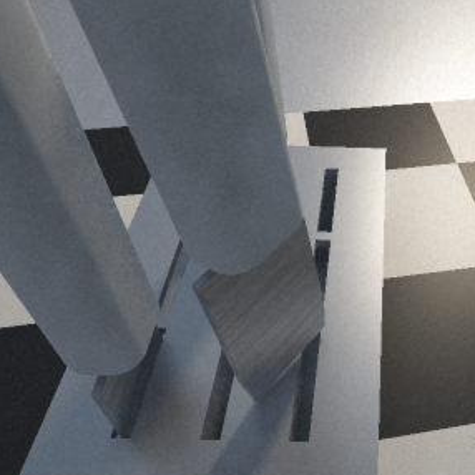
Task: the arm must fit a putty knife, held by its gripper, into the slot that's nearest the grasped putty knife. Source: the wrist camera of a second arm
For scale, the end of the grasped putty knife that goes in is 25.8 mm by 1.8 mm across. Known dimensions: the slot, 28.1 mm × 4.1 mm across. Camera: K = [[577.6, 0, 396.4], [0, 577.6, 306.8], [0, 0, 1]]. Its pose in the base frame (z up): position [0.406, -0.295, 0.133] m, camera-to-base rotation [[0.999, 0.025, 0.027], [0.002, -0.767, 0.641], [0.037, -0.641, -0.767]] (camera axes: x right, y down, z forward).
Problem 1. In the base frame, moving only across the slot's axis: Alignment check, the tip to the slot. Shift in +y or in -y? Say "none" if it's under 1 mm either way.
-y
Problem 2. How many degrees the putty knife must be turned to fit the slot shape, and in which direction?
33° counterclockwise
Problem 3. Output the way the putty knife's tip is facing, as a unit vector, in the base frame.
[0.09, -0.01, -1.00]
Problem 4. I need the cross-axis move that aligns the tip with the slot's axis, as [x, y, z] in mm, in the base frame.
[3.7, -4.7, 0.0]
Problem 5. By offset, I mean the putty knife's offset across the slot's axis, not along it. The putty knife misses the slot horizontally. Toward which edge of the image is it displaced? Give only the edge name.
left
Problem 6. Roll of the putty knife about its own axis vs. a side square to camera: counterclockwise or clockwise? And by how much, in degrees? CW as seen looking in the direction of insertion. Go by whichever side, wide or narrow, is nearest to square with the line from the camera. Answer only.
counterclockwise, 35°
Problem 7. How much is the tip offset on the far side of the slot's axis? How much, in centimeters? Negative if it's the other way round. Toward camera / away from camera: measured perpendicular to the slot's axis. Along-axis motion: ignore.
0.55
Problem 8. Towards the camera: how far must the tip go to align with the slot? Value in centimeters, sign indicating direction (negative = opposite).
0.55
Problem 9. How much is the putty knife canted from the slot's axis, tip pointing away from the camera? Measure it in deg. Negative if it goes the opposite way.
-2
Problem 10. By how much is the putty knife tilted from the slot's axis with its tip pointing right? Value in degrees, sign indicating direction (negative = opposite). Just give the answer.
5
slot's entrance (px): (305,382)
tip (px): (290,361)
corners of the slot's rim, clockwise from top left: (303,331), (320,331), (308,442), (288,441)
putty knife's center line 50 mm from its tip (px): (227,176)
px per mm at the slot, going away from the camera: 3.9
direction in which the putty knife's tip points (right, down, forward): [0.06, 0.65, 0.76]
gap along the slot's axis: 0.13 cm
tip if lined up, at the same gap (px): (305,379)
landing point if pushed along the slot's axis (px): (291,364)
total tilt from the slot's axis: 5°
